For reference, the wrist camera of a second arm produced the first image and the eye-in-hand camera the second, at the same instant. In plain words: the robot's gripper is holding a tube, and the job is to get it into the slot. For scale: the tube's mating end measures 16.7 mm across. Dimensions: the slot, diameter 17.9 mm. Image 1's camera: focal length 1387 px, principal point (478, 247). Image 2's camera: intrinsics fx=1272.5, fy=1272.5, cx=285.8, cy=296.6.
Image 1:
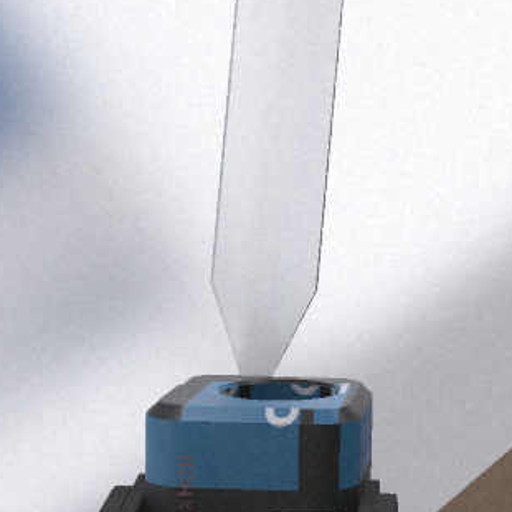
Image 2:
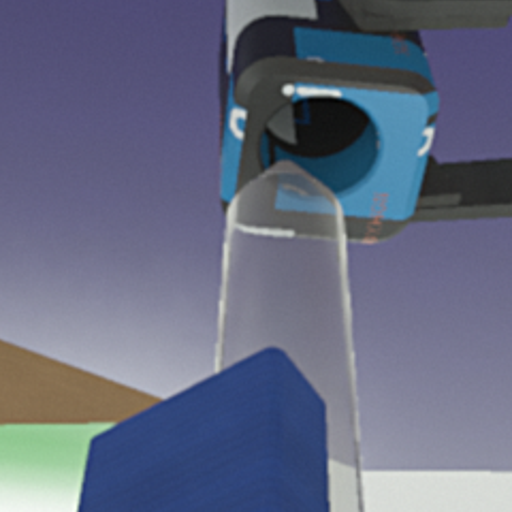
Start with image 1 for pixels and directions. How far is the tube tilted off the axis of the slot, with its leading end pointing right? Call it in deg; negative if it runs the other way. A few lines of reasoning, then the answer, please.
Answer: Leading end at (255, 381)
50 mm back along its center line: (284, 62)
If it were straight, that would be at (260, 59)
The difference has a component of 23.7 px right
At about 6.52 px/mm, that's 23.7 / 6.52 = 3.6 mm
Its tail end leans asin(3.6 / 50) = 4° that way, so its leading end points left
Answer: -4
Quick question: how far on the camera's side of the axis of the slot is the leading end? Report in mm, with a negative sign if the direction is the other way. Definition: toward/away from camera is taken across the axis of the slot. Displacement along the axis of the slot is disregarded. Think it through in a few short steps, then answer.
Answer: Image 1: leading end at (255, 381), slot at (279, 389)
Image 2: leading end at (285, 172), slot at (320, 149)
Let g be the gap along the axis, d the offset away from image 1's camera, and s the offset to the right in image 1
s ≈ -3.7 mm
In image 1 it looks 1.3 mm out along the axis: 0.98 g + 0.17 d = 1.3
In image 2 it looks -5.7 mm across the axis (right is positive): -0.99 d + 0.11 s = -5.7
Solving: g = 0.4 mm, d = 5.3 mm
Answer: -5.3
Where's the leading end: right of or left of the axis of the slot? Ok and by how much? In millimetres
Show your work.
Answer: Leading end at (255, 381), slot at (279, 389)
Gap along the axis ≈ 0.3 mm
Pushed straight in, it lands at (255, 383)
Its miss has a component of 24.3 px left
Scale that way ≈ 6.53 px/mm
Offset = 24.3 / 6.53 = 3.7 mm
Answer: left, 3.7 mm
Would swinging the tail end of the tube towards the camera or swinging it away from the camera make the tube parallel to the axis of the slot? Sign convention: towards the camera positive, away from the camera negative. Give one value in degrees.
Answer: 3
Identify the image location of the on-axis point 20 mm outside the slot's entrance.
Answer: (281, 259)
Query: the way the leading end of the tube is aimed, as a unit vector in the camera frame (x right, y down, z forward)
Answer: [-0.09, 1.00, 0.01]
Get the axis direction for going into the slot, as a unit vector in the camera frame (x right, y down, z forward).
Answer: [-0.03, 1.00, 0.07]
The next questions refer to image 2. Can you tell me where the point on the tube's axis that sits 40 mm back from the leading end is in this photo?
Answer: (285, 328)
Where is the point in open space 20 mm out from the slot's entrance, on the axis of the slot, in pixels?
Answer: (330, 227)
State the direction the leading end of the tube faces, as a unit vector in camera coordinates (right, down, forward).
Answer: [0.00, -0.57, 0.82]
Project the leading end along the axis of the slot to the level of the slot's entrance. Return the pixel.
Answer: (285, 171)
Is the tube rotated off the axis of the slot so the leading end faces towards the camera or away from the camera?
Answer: away
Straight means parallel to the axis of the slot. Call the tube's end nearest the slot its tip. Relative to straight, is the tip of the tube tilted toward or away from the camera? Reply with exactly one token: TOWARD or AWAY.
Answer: AWAY
